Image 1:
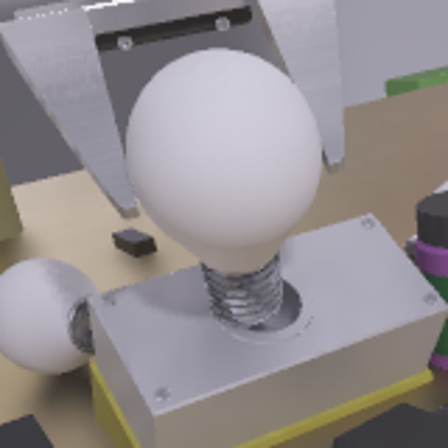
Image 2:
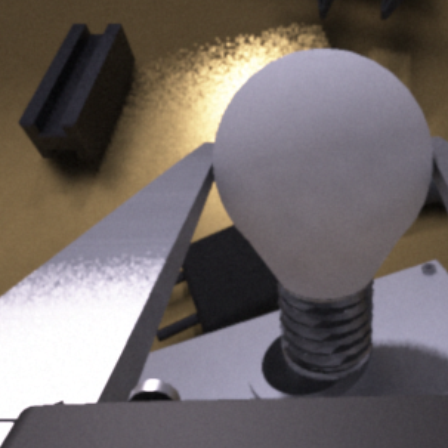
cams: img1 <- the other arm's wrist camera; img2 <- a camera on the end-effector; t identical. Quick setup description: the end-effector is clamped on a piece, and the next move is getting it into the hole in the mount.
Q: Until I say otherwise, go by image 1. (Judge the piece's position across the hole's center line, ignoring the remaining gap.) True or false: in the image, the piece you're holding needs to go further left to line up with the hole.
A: False

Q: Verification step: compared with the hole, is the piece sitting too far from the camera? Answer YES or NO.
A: NO

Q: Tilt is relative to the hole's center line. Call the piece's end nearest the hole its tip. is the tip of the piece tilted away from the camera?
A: yes

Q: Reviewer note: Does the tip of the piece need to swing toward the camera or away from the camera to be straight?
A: The tip needs to swing 3° toward the camera.

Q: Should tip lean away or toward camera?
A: toward

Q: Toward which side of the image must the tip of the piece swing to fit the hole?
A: Left

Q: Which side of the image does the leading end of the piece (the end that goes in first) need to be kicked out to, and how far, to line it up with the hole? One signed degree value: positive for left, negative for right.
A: 9°

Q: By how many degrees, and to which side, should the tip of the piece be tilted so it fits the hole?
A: 9° to the left
